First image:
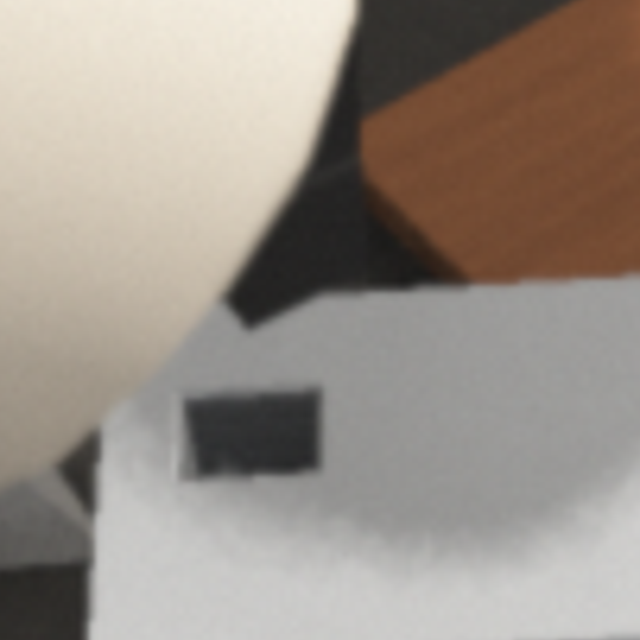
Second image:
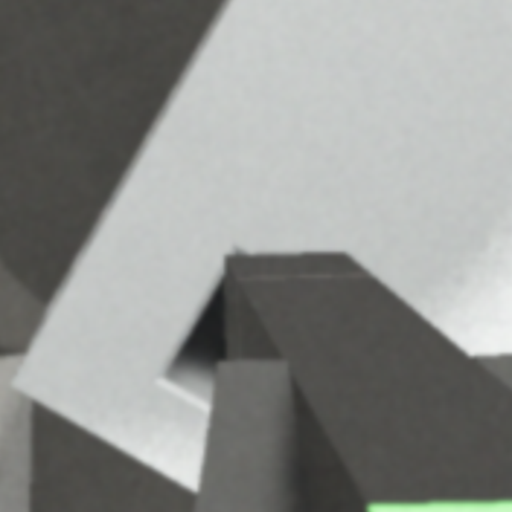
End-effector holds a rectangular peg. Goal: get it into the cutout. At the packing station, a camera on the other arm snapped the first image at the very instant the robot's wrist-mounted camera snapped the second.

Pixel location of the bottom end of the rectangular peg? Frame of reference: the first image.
[281, 268]
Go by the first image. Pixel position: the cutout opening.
[248, 431]
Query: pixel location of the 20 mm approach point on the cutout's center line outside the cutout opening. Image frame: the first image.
[220, 288]
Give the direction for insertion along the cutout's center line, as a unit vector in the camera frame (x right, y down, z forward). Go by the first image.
[-0.01, 0.63, 0.77]
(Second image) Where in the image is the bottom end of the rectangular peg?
[286, 333]
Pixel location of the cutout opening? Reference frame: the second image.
[247, 344]
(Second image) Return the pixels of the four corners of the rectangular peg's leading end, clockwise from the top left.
[223, 254], [344, 251], [349, 413], [228, 416]
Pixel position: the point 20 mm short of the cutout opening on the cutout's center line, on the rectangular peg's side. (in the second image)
[253, 395]
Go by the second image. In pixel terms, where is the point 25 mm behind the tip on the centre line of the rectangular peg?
[326, 396]
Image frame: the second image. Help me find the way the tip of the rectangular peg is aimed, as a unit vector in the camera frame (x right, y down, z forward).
[0.07, -0.05, 1.00]
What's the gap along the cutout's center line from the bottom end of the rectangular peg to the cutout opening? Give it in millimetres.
21.6 mm
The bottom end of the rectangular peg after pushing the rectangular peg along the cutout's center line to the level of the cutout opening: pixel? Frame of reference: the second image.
[275, 286]
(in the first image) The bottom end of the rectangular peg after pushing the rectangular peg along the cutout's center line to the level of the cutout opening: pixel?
[308, 424]
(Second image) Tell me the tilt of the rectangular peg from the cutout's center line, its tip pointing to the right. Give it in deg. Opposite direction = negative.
-3
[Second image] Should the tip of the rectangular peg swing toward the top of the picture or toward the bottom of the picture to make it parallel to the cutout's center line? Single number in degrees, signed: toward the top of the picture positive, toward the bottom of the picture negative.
2
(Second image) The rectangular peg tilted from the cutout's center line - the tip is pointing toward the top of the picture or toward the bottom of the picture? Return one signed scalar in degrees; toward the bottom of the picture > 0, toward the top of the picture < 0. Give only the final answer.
2
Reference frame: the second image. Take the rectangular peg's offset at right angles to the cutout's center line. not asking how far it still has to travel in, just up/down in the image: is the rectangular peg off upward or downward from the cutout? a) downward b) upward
b
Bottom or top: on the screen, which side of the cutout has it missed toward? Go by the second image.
top
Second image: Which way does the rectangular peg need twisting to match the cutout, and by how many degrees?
Clockwise, 32°
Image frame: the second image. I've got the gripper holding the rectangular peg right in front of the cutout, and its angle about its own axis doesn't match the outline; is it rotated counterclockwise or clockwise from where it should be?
It's rotated 32° counterclockwise from where it should be.
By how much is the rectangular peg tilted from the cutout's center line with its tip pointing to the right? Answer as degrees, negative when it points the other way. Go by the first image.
-3
